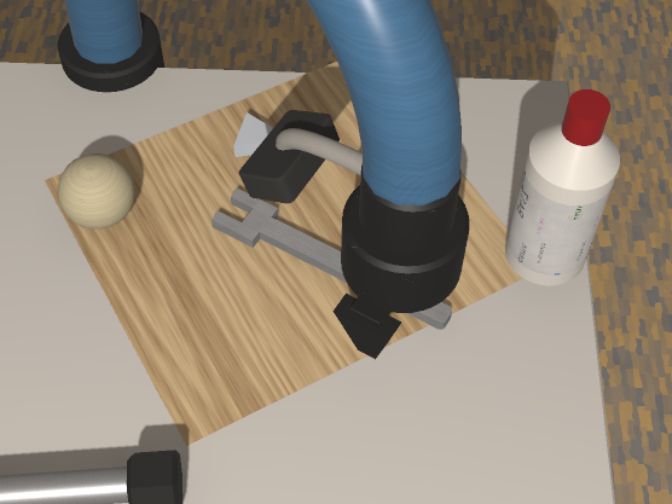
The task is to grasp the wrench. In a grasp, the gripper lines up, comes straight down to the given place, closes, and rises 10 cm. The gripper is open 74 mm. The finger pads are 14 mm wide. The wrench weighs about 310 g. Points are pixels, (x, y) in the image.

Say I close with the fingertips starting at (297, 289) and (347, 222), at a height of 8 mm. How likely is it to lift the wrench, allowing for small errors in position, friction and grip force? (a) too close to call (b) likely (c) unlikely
a
